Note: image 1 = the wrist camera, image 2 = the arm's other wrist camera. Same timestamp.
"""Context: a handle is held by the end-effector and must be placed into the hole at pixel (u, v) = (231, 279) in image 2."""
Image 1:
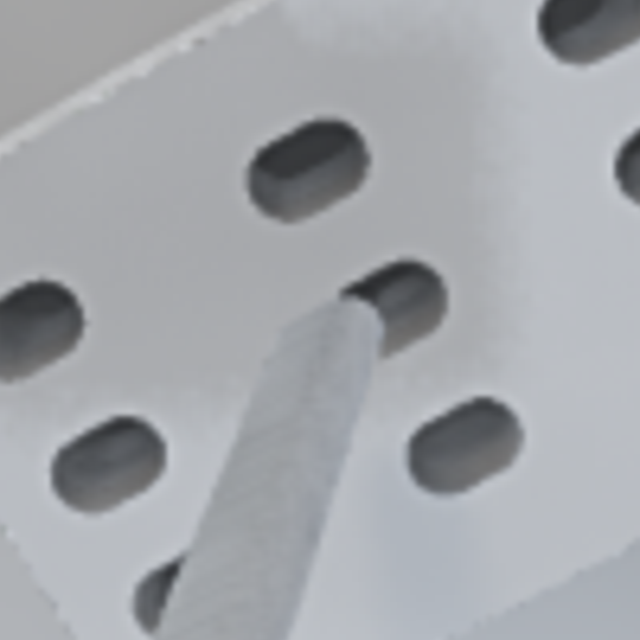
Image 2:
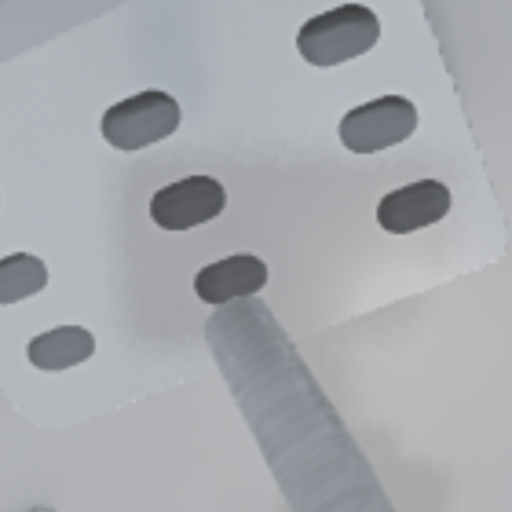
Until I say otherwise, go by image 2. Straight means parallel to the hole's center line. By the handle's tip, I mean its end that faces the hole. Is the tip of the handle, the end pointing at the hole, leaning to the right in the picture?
No
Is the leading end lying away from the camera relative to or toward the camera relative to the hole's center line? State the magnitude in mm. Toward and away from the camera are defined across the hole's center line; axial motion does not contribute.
11.6 mm toward
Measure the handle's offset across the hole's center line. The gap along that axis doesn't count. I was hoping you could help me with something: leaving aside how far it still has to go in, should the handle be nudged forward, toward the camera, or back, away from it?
back
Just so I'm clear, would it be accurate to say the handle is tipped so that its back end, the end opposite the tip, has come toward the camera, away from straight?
Yes
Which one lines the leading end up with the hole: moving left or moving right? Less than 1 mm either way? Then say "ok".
ok
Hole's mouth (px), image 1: (307, 170)
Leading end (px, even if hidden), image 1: (334, 322)
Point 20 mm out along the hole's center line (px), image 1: (312, 197)
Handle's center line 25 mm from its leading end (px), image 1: (292, 440)
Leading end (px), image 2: (229, 312)
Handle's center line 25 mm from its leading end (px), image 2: (270, 382)
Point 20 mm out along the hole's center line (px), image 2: (234, 345)
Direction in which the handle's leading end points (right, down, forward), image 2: [-0.22, -0.44, 0.87]
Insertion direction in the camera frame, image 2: [-0.02, -0.62, 0.78]
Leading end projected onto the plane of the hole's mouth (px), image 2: (225, 226)
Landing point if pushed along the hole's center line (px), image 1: (325, 272)
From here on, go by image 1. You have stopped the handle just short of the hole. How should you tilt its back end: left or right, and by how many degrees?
Right, 10°
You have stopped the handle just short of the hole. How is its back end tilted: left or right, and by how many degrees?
Left, 10°
